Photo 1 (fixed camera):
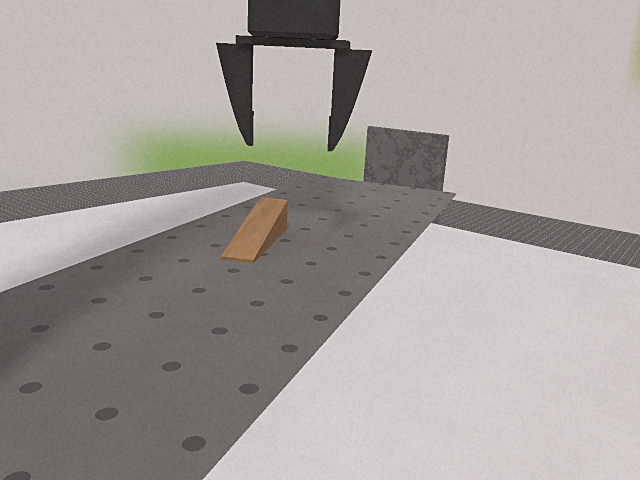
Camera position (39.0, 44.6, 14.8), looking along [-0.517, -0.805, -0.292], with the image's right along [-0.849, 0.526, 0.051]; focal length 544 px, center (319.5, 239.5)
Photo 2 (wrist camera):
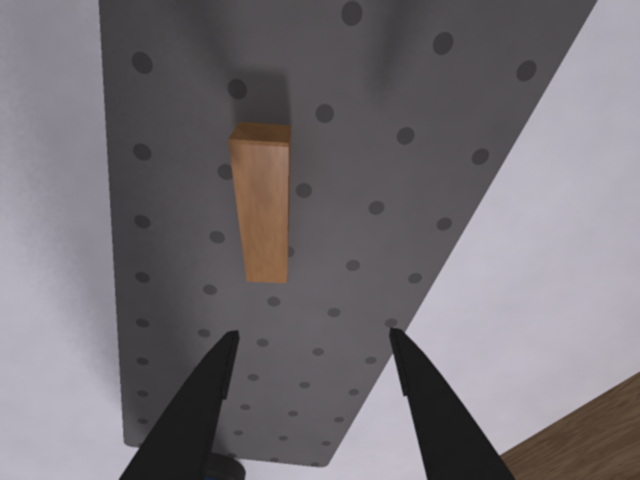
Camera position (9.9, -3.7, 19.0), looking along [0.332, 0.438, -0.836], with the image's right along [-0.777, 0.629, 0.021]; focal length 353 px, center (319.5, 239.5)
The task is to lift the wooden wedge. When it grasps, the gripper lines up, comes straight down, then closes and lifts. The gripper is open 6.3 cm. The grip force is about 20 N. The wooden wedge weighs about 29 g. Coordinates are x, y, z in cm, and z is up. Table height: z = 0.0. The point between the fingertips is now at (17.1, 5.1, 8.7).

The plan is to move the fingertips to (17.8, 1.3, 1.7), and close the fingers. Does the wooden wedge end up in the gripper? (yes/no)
yes

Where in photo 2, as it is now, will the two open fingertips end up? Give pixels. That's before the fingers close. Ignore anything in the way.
(202, 203) and (317, 202)
